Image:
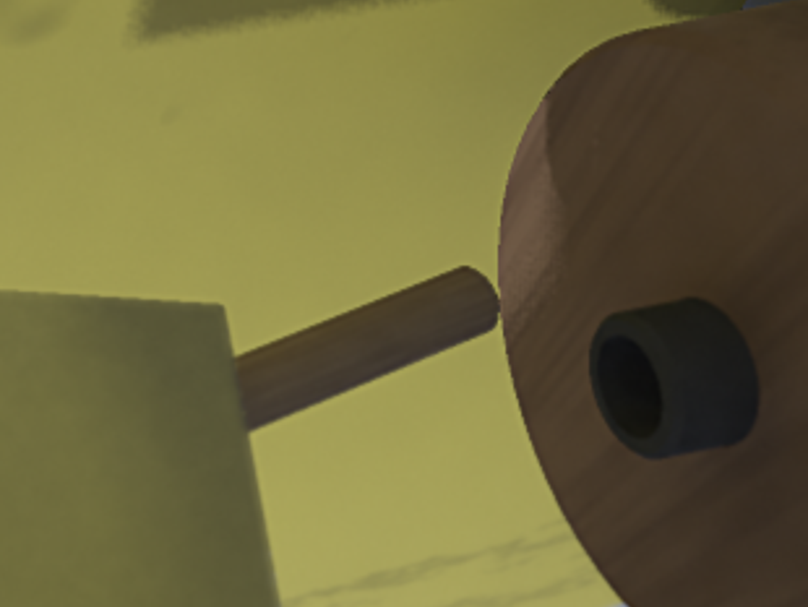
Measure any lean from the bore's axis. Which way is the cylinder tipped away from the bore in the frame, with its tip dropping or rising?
rising
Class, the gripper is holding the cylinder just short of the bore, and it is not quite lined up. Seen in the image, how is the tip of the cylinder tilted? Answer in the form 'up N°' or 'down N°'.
up 10°
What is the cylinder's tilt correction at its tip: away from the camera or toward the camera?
The tip needs 11° toward the camera.
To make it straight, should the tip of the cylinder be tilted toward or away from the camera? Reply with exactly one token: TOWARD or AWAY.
TOWARD
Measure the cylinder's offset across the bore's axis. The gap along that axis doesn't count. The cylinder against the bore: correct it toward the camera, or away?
toward the camera
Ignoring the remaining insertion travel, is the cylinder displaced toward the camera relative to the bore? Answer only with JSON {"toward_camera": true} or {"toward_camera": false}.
{"toward_camera": false}
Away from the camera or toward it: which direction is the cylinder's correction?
Toward the camera.
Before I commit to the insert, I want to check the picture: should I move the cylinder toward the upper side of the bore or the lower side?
Move it toward the lower side in the picture.
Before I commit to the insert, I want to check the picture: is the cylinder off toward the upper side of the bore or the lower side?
It's off toward the upper side in the picture.
